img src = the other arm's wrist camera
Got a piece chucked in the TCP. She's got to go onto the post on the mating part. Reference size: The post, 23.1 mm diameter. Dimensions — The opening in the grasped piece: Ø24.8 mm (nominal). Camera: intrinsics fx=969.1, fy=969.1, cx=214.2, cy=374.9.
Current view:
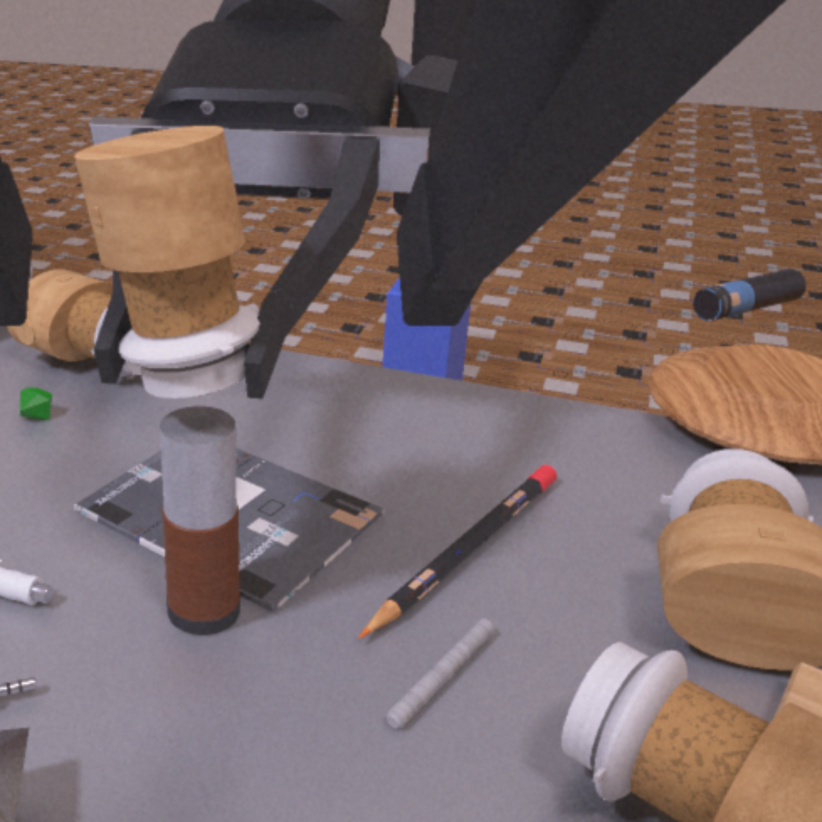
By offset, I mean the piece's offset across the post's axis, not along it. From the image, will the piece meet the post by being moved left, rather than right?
Yes

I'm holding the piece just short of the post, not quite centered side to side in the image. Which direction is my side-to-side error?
Rightward.

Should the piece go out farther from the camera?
No

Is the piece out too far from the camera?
Yes

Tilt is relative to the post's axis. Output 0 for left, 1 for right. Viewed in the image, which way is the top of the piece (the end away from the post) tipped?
0

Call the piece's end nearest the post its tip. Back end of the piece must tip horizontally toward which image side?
Right

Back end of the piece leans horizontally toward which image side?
Left

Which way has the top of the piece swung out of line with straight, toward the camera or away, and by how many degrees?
Away from the camera, 7.0°
